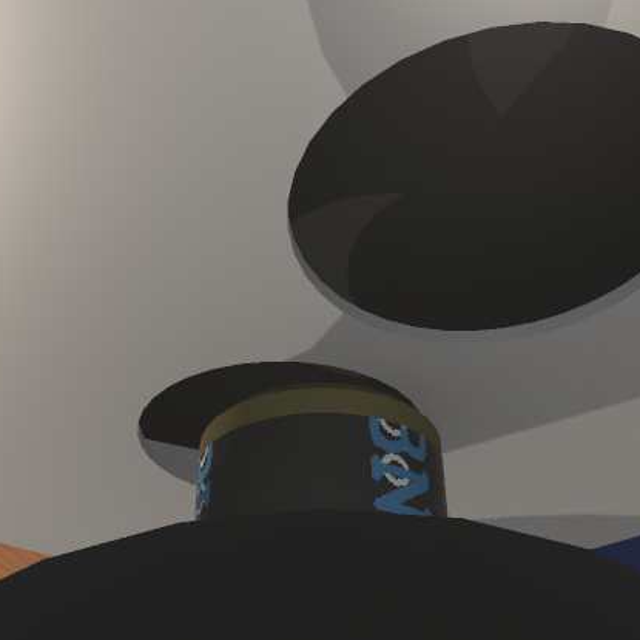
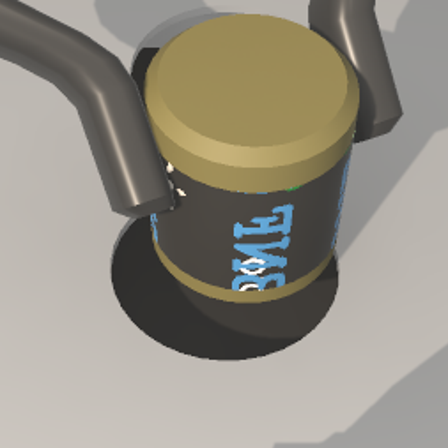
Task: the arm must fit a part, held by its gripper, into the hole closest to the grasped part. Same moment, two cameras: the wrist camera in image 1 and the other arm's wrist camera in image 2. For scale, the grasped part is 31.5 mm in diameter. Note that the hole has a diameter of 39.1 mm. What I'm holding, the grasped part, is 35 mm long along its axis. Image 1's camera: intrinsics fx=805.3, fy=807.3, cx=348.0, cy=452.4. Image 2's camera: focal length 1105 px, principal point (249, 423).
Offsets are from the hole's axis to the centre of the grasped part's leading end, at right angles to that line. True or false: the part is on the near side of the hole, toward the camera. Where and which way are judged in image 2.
False

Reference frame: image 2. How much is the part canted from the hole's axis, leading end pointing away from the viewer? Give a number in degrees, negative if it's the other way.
0.1

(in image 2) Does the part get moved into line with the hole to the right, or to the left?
left

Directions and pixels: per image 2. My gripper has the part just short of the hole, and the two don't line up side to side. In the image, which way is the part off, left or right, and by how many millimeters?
Right, 3 mm

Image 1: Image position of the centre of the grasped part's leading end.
(321, 438)

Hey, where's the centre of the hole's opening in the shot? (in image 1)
(283, 441)

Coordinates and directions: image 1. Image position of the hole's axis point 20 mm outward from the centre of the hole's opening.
(282, 581)

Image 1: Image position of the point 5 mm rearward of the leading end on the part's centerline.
(321, 472)

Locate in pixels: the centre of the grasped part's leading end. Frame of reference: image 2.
(244, 236)

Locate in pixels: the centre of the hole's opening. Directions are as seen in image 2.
(225, 265)

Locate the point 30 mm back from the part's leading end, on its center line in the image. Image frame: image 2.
(251, 104)

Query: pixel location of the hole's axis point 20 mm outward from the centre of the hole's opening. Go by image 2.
(229, 184)

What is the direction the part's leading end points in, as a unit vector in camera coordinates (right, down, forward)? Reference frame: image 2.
[-0.04, 0.51, 0.86]

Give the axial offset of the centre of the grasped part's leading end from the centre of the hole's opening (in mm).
2 mm

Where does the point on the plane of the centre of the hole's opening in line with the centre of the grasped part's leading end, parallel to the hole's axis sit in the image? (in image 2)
(243, 242)

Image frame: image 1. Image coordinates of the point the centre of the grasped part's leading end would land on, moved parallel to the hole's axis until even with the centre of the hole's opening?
(320, 428)
